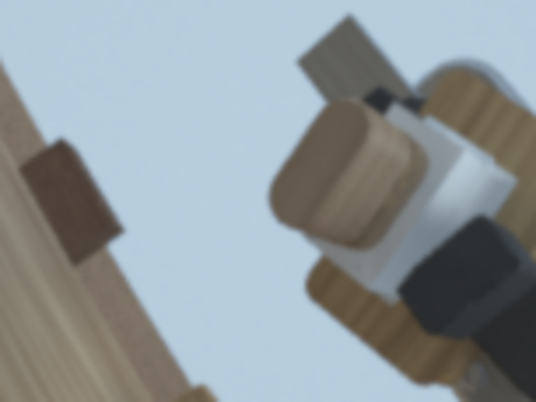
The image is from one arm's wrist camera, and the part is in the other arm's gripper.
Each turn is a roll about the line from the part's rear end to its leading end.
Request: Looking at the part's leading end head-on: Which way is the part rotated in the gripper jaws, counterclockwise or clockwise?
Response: Counterclockwise

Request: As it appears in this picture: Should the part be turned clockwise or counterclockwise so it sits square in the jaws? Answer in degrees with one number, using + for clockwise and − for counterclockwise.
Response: 16

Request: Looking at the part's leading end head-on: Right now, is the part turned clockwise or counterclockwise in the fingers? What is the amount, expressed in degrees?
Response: 16° counterclockwise
